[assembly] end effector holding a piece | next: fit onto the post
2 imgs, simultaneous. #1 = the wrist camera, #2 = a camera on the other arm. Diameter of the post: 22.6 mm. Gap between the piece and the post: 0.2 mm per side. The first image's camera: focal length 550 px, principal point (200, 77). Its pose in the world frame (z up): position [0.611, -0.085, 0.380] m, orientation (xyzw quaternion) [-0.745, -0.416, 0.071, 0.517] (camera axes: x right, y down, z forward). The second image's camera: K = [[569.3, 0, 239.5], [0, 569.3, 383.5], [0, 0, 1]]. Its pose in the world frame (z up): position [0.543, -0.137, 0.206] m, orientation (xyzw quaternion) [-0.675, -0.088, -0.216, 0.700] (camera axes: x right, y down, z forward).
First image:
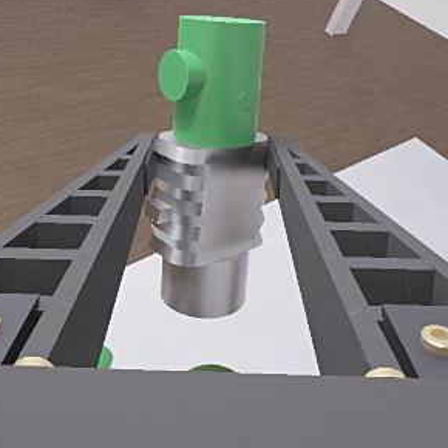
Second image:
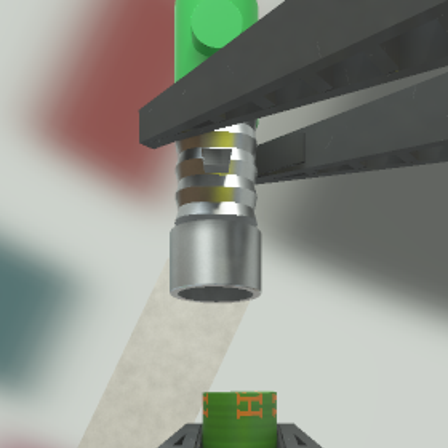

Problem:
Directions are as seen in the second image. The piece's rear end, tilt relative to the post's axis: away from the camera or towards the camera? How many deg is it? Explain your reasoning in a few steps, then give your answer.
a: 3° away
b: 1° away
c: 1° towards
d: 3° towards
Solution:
If it were straight, the piece would be seen about 99° from end-on
It's seen about 102° from end-on
Its rear end leans 102 - 99 = 3° away from the camera, so its leading end points towards the camera
Answer: a
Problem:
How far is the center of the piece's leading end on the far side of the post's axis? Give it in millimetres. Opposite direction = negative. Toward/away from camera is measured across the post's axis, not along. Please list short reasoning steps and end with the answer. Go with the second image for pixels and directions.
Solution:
The second image: leading end at (215, 294), post at (239, 392)
The first image: leading end at (202, 294), post at (211, 388)
Let g be the gap along the axis, d the offset away from the second image's camera, and s the offset to the right in the second image
s ≈ -6.9 mm
In the second image it looks 29.6 mm out along the axis: 1.0 g + 0.02 d = 29.6
In the first image it looks -3.5 mm across the axis (right is positive): 0.78 d + 0.63 s = -3.5
Solving: g = 29.6 mm, d = 1.1 mm
Answer: 1.1
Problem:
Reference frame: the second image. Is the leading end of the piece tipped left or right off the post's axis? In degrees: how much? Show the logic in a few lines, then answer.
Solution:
Leading end at (215, 294)
50 mm back along its center line: (216, 133)
If it were straight, that would be at (213, 129)
The difference has a component of 2.2 px right
At about 3.28 px/mm, that's 2.2 / 3.28 = 0.7 mm
Its rear end leans asin(0.7 / 50) = 1° that way, so its leading end points left
Answer: Left, 1°
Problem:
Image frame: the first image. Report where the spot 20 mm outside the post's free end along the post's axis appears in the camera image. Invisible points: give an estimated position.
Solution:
(212, 332)
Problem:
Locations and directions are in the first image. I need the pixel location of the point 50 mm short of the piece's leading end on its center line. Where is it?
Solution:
(213, 146)
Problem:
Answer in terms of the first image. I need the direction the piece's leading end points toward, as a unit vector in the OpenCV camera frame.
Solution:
[-0.07, 0.99, 0.16]
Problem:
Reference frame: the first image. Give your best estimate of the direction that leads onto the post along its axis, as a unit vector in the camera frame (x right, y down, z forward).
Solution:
[-0.01, 0.98, 0.18]
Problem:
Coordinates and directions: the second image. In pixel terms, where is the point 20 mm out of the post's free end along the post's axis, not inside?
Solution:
(238, 326)
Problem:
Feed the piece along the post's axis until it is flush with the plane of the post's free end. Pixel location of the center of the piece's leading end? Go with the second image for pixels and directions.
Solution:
(216, 392)
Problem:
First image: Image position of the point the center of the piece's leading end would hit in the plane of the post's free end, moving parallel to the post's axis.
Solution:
(201, 374)
